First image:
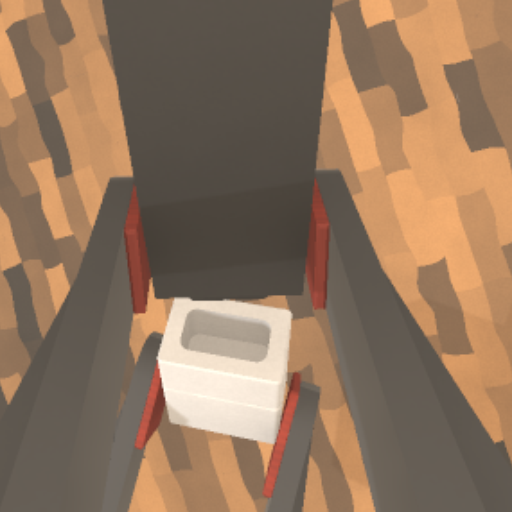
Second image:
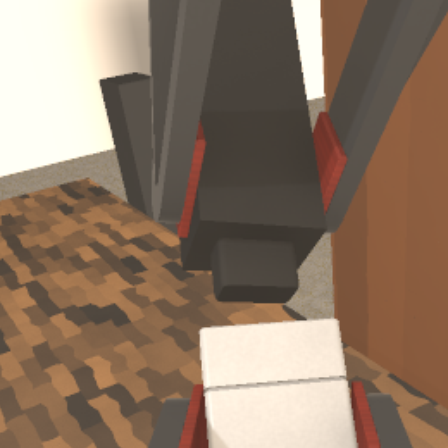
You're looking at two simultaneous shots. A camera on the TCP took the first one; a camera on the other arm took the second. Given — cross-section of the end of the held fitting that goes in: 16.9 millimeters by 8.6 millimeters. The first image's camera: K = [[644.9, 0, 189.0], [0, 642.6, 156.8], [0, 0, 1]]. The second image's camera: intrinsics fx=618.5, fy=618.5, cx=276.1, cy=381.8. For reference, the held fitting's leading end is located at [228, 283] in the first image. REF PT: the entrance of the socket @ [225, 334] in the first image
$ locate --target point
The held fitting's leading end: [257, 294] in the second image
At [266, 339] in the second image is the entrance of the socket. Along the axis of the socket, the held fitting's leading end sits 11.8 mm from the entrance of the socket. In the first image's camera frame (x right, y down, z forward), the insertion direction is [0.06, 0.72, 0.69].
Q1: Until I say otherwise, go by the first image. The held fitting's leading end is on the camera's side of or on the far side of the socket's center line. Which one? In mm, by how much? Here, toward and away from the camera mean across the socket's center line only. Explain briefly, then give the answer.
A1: The first image: leading end at [228, 283], socket at [225, 334]
The second image: leading end at [257, 294], socket at [266, 339]
Let g be the gap along the axis, d the offset away from the first image's camera, and s the offset to the right in the first image
s ≈ 0.9 mm
In the first image it looks 10.0 mm out along the axis: 0.51 g + 0.86 d - 0.01 s = 10.0
In the second image it looks 9.4 mm out along the axis: 0.94 g - 0.33 d - 0.12 s = 9.4
Solving: g = 11.8 mm, d = 4.7 mm
Final answer: 4.7 mm to the far side
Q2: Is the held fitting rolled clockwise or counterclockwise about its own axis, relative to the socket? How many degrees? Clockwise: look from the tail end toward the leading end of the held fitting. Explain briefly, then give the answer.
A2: Across its leading end, its midline runs from [188, 284] to [267, 281]
Matched to the socket, that would run from [189, 277] to [267, 289]
So it's rolled about 13° counterclockwise
Final answer: 13° counterclockwise
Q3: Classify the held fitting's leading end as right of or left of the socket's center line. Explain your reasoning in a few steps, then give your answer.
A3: Leading end at [228, 283], socket at [225, 334]
Gap along the axis ≈ 11.8 mm
Pushed straight in, it lands at [229, 314]
Its miss has a component of 4.3 px right
Scale that way ≈ 4.72 px/mm
Offset = 4.3 / 4.72 = 0.9 mm
Final answer: right
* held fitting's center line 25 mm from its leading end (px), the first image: [224, 200]
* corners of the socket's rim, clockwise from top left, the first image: [188, 307], [272, 321], [265, 364], [177, 348]
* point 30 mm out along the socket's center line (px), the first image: [221, 245]
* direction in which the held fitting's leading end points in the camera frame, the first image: [0.06, 0.72, 0.69]
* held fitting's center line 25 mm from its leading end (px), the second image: [245, 190]
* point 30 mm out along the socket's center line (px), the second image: [250, 205]
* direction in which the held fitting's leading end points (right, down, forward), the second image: [0.12, 0.95, -0.28]
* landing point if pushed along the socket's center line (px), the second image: [263, 347]
